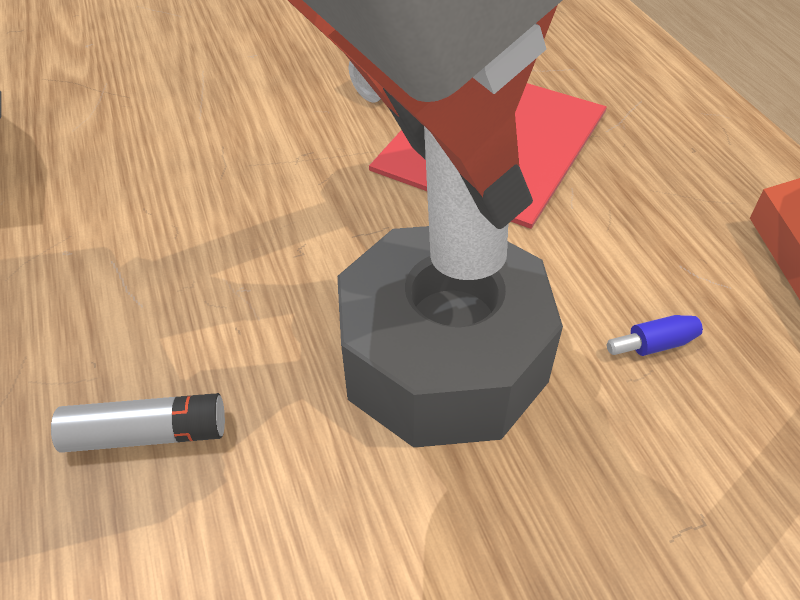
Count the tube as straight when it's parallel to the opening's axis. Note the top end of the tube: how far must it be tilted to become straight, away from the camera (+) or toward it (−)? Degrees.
-5°

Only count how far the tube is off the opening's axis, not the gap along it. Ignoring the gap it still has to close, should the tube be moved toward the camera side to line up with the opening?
Yes

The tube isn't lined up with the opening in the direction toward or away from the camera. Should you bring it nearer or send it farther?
Nearer

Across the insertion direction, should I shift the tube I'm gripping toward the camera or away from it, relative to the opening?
I should shift it toward the camera.

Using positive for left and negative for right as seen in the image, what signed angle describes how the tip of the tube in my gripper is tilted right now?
-4°

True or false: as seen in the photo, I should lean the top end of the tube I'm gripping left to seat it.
False

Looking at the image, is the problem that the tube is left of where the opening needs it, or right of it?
It's right of it.

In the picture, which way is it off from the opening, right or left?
right
